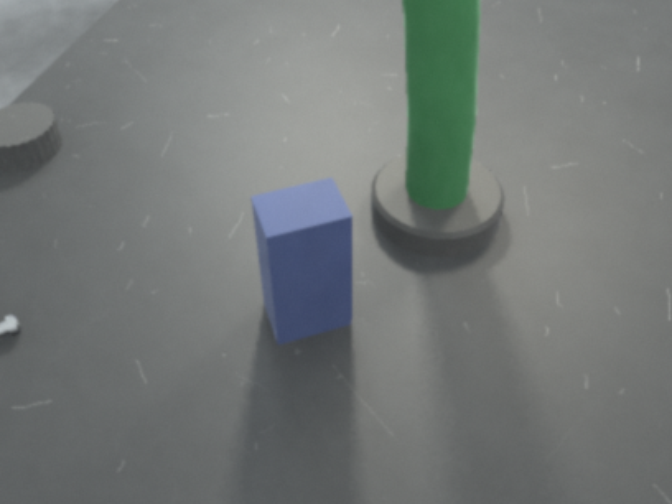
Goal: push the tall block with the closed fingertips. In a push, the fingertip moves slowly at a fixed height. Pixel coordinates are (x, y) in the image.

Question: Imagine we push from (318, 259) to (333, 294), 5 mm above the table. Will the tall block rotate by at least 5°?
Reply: Yes
